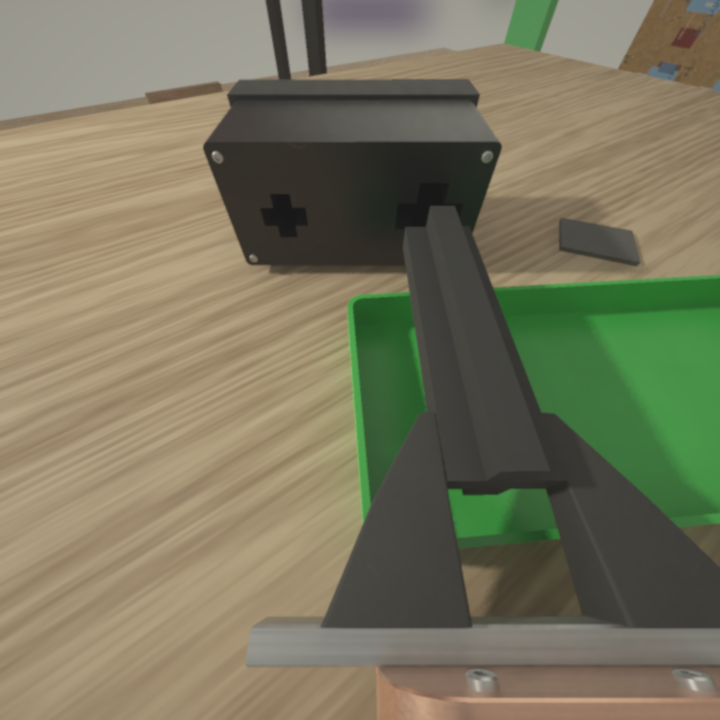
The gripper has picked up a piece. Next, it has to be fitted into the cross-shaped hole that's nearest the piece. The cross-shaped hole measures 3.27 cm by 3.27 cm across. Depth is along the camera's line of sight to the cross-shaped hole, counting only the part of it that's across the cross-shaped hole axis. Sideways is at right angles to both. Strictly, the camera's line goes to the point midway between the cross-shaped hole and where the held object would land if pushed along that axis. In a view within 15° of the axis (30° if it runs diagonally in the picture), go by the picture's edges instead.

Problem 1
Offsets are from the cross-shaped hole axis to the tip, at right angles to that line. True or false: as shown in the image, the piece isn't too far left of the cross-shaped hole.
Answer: True
